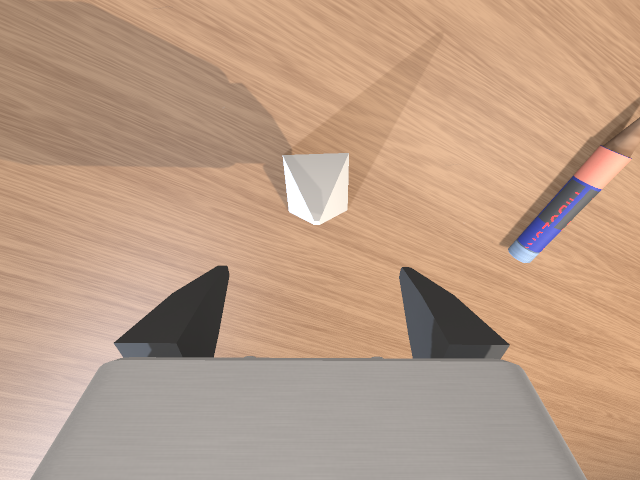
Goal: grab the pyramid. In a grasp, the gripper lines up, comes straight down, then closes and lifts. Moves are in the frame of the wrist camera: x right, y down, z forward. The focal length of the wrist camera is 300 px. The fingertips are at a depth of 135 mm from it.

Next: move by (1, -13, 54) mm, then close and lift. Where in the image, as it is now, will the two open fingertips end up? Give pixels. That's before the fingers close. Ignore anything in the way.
(256, 240) and (378, 242)

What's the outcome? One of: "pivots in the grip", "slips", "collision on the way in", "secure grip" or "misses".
misses

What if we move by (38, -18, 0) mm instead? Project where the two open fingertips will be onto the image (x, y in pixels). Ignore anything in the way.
(313, 230) and (484, 232)

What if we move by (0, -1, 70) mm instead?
(259, 258) and (372, 259)

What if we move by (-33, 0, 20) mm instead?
(175, 266) and (325, 267)
